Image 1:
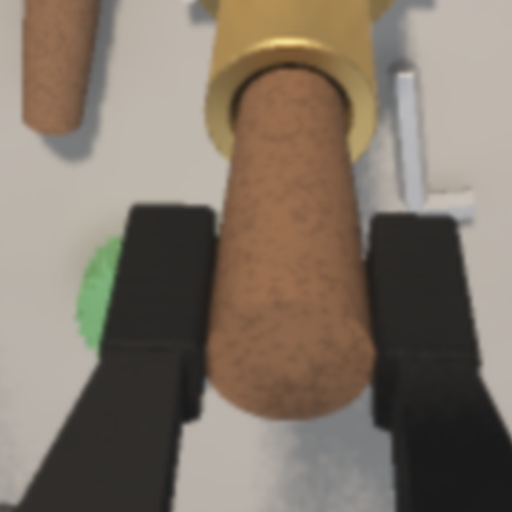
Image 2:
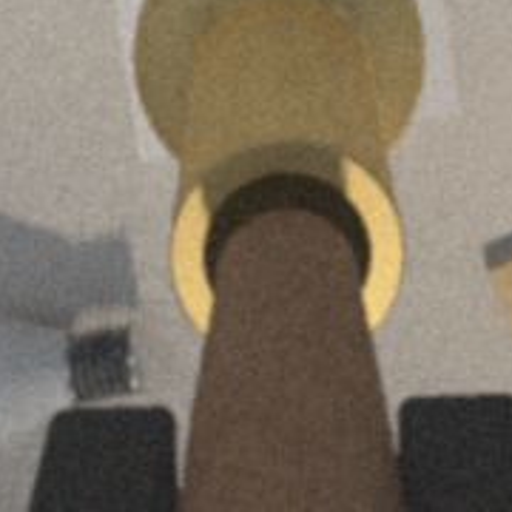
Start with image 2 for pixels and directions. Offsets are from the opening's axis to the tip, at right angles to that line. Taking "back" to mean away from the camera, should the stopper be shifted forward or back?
forward

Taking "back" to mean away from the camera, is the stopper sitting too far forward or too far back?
too far back
